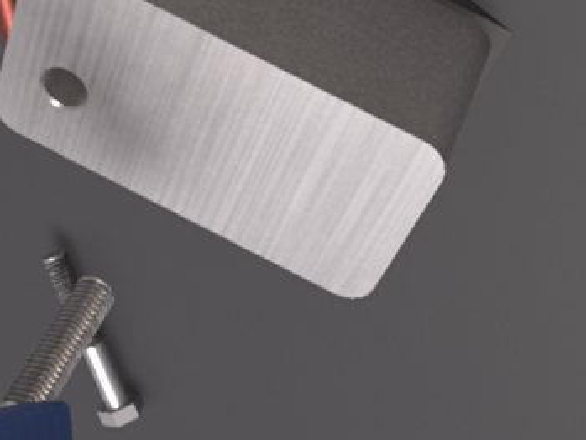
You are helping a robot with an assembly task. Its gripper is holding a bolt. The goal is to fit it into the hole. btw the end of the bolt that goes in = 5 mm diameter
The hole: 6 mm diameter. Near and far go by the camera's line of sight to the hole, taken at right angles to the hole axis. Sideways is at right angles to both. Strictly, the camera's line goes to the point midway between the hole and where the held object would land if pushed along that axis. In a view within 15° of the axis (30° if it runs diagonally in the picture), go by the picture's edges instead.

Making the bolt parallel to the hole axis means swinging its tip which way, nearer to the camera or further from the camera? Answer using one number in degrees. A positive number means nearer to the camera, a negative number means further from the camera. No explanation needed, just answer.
0

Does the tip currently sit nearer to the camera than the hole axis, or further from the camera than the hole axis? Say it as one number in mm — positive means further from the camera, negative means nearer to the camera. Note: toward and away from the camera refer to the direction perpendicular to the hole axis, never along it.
5.0

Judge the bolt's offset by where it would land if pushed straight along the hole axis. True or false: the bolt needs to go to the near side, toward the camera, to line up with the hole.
True

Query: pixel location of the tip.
[96, 291]

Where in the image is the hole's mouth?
[63, 89]

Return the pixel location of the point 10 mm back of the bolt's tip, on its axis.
[58, 352]

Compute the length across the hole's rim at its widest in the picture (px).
49

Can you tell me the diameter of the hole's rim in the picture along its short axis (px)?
33

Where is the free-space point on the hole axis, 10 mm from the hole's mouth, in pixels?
[26, 137]

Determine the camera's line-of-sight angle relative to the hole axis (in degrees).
47

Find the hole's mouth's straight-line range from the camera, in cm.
16.3 cm

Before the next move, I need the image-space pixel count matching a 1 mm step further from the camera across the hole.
5.6

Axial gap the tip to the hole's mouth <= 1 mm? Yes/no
No

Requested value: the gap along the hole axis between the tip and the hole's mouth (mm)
19.4

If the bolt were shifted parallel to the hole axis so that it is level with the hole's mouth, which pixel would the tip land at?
[160, 187]

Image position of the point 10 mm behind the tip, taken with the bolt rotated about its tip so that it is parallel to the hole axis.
[58, 352]
